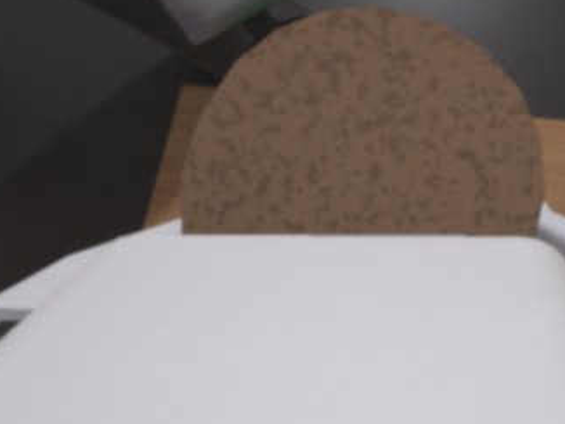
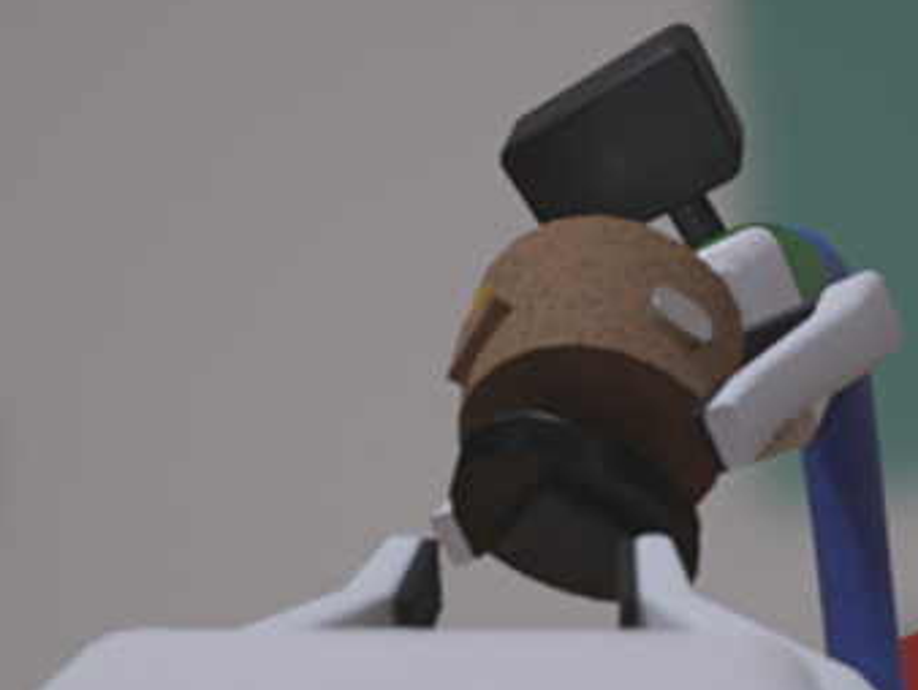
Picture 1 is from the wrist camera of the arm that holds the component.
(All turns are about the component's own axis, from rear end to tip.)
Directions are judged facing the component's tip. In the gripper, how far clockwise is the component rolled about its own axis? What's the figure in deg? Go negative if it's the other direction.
-23
